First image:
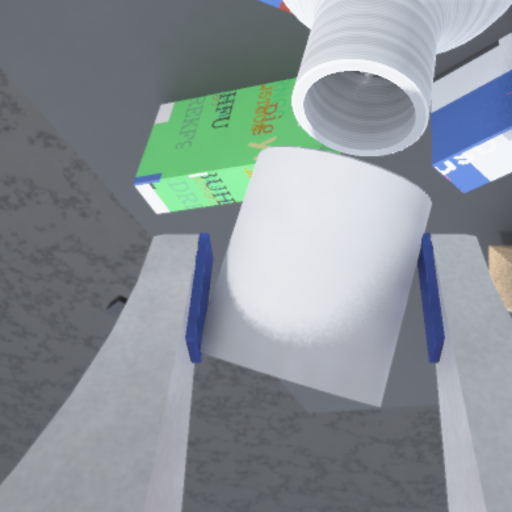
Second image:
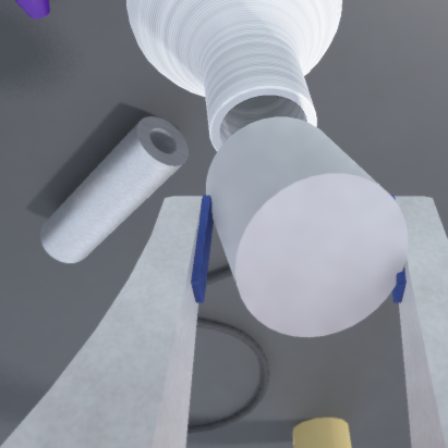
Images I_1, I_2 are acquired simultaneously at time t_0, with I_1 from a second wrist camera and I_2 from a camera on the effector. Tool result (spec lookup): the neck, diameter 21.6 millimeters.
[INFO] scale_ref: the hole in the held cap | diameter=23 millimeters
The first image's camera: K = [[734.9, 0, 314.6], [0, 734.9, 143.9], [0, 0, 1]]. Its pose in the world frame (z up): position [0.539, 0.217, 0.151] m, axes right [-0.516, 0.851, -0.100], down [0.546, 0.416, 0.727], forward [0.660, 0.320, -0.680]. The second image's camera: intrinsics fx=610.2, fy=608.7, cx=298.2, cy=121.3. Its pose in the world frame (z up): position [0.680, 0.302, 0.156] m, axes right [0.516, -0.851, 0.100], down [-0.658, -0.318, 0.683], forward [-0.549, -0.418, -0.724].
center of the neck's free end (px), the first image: [359, 112]
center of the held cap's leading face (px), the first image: [344, 180]
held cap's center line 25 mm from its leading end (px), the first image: [293, 354]
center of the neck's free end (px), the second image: [264, 130]
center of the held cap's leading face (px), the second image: [275, 183]
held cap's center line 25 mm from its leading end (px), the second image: [318, 248]
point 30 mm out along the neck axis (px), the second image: [290, 251]
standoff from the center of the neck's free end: 14 mm
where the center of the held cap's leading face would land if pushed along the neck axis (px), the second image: [264, 132]
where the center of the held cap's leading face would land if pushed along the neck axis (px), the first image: [358, 109]
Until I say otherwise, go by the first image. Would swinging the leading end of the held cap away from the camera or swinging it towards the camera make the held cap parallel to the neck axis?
away
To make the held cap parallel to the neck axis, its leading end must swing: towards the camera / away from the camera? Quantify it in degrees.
away, 24°
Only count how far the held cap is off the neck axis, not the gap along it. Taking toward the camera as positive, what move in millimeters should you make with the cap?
-1 mm
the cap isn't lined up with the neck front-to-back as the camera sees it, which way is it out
forward, toward the camera
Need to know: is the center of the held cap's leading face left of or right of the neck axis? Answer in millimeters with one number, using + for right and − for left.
0
